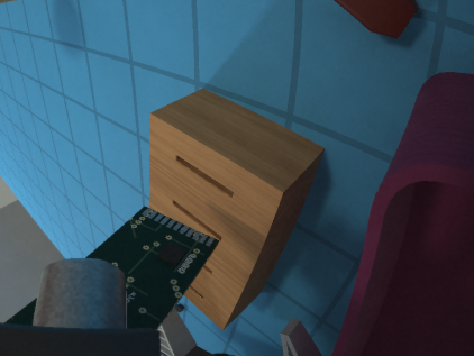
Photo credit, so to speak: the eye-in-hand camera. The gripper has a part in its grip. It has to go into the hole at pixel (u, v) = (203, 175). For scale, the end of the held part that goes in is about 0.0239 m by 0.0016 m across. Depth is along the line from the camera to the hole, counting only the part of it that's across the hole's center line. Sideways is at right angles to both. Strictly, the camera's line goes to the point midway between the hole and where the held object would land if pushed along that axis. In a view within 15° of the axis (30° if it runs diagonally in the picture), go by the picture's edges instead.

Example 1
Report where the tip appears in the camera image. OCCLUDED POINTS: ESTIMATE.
(180, 224)

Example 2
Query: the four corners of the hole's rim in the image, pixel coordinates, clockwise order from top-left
(176, 155), (232, 192), (231, 197), (176, 160)

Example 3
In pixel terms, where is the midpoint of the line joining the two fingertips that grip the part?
(89, 298)

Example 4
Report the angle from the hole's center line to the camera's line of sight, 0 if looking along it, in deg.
52°

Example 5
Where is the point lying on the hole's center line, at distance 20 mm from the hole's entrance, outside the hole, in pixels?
(157, 206)

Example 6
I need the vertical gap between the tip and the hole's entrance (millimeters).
19.7 mm

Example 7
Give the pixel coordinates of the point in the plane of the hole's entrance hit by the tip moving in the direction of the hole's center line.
(224, 191)

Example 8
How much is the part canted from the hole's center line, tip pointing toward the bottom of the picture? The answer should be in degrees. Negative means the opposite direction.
-9

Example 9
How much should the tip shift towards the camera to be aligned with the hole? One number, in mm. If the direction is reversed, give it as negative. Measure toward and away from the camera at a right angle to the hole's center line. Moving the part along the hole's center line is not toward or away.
-4.6

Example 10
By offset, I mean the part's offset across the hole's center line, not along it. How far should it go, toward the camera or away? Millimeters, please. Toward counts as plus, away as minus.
-4.6 mm

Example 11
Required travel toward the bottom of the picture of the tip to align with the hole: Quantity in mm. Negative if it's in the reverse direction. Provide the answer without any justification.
-8.2

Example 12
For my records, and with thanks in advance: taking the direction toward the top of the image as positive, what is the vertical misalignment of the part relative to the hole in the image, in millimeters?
-8.2 mm

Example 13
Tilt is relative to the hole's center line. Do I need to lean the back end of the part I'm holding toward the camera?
No.

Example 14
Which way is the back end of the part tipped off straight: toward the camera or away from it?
The back end is tipped toward the camera.
